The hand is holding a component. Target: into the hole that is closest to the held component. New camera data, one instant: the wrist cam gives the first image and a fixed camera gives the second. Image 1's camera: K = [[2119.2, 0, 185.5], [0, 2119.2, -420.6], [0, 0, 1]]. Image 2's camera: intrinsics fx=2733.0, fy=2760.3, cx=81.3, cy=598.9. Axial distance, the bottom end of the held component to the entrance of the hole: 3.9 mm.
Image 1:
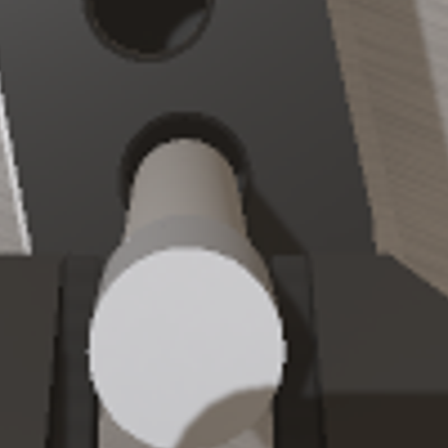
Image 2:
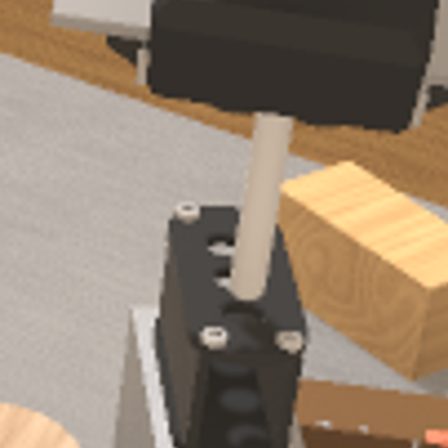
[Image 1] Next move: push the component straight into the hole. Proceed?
Yes. It's lined up and straight, so slide it straight in.
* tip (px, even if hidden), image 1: (185, 186)
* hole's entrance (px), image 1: (185, 180)
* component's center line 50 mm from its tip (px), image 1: (185, 291)
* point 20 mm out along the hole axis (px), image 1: (185, 212)
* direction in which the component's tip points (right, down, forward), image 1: [0.00, 0.16, 0.99]
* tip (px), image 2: (245, 298)
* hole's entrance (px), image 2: (242, 312)
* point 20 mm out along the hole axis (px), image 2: (254, 239)
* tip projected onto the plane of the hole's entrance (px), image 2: (242, 312)
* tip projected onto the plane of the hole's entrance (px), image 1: (185, 181)
